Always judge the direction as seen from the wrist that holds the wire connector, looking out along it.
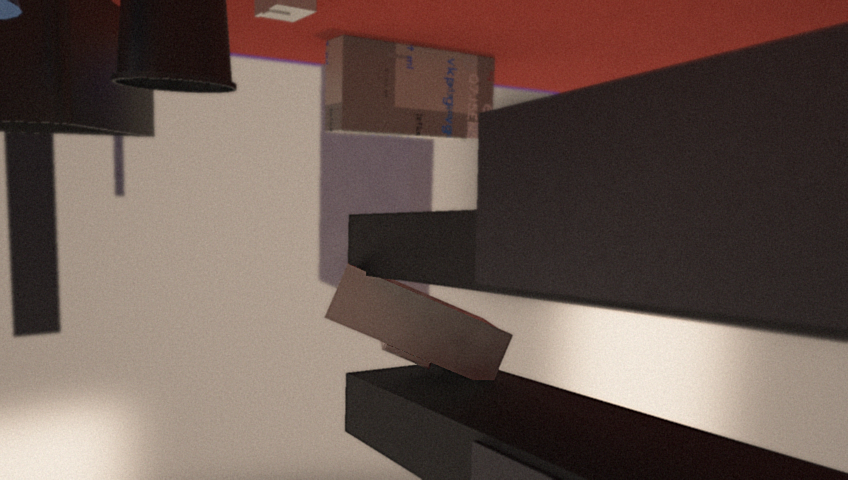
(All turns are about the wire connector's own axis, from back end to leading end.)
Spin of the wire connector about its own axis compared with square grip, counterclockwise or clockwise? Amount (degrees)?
clockwise, 22.5°

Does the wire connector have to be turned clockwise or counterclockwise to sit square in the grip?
counterclockwise
